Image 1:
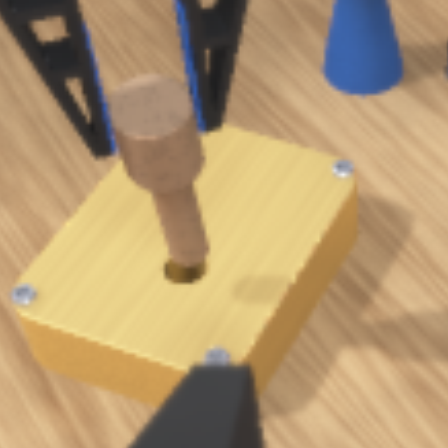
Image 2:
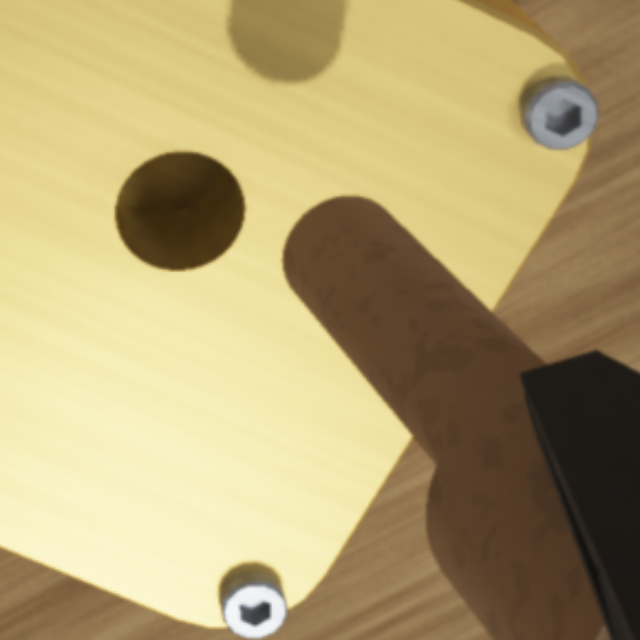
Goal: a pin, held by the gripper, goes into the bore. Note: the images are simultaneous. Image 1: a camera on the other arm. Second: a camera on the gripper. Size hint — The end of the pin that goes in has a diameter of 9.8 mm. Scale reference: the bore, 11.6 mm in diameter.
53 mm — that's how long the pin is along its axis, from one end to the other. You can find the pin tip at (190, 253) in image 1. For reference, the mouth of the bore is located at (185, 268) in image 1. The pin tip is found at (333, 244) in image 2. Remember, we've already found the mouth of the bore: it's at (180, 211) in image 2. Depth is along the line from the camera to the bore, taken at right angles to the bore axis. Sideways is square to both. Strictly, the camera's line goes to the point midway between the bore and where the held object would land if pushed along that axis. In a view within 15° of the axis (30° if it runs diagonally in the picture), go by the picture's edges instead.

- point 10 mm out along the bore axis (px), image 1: (179, 241)
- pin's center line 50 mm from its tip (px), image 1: (152, 116)
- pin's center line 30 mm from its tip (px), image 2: (516, 442)
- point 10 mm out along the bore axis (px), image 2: (196, 260)
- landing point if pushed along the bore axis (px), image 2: (295, 170)
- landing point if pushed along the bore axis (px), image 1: (198, 295)
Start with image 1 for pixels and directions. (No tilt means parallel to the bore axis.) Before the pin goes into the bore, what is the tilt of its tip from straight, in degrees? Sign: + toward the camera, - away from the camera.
-9.8°
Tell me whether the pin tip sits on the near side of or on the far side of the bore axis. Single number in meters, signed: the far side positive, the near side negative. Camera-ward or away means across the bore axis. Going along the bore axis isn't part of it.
-0.0106
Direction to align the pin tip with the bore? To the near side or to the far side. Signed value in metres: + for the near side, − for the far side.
-0.0106
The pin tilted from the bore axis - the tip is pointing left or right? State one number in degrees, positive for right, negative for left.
2.4
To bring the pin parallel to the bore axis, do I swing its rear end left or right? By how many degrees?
right, 2.4°
